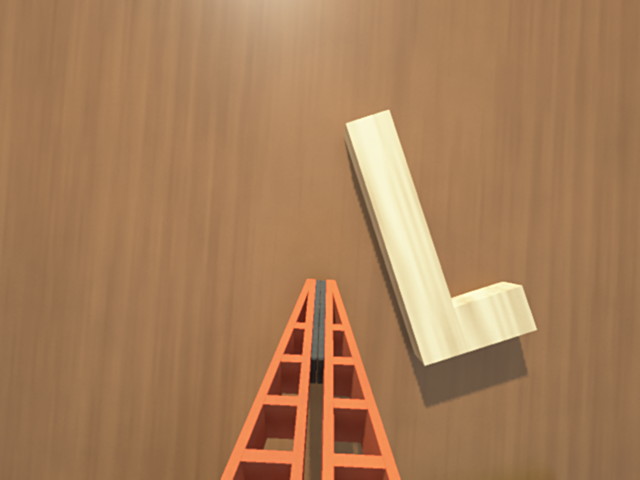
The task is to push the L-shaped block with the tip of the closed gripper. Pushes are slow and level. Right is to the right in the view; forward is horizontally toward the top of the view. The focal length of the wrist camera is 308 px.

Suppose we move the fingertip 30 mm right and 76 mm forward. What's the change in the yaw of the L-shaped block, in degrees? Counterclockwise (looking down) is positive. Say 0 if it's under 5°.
-18
